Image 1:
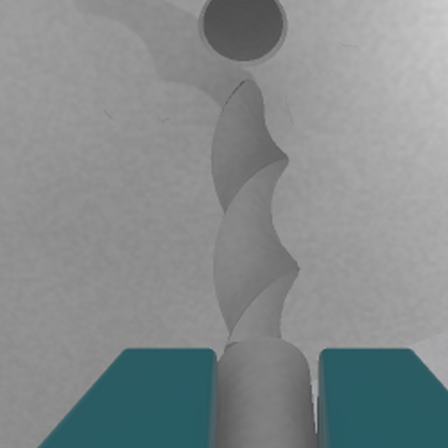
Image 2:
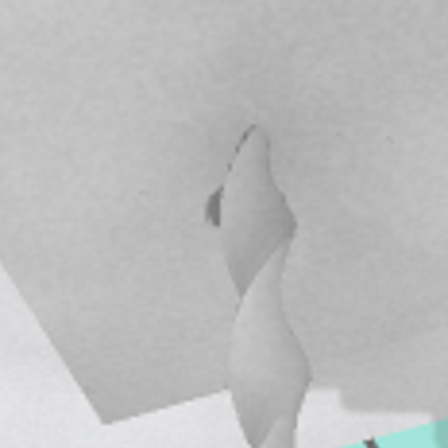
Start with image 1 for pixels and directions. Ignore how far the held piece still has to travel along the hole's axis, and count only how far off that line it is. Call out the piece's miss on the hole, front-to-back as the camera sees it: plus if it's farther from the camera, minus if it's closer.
+7.7 mm

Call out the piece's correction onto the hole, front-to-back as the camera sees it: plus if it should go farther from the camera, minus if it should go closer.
-7.7 mm

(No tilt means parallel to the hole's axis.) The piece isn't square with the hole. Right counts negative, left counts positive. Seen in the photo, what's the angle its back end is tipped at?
-2°
